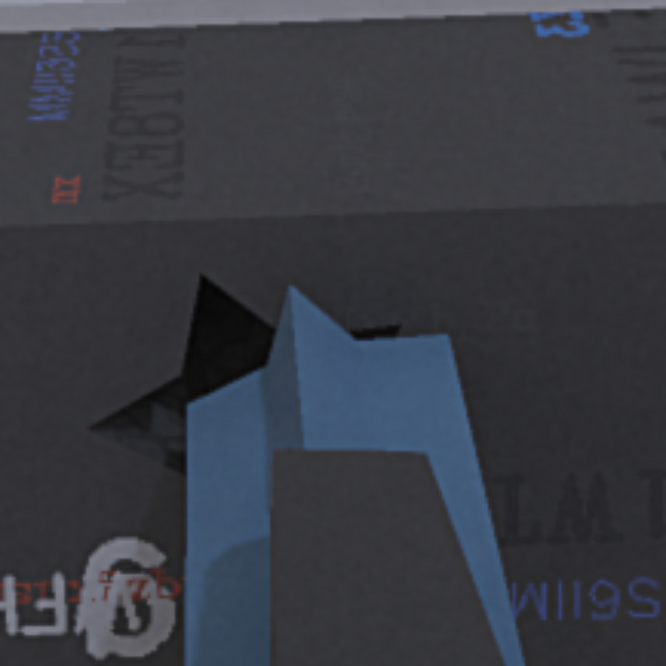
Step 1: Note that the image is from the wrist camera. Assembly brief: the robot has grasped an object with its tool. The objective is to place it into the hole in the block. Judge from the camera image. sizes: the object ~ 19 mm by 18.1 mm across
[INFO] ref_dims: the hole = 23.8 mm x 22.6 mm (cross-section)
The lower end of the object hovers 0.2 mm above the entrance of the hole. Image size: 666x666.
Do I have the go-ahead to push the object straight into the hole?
Not yet. Twist the object 3° counterclockwise, as seen from its rear end. Move the object 4.9 mm left and 1.3 mm farther from the camera. Then slide it straight in.

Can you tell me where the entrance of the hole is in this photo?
x=261, y=422

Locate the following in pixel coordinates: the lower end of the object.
x=328, y=402

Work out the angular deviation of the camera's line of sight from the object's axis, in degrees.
33

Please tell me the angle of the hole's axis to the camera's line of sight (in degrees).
34

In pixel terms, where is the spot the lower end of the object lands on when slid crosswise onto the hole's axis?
x=261, y=424

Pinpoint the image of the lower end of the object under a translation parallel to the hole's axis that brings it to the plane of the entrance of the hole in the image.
x=328, y=400
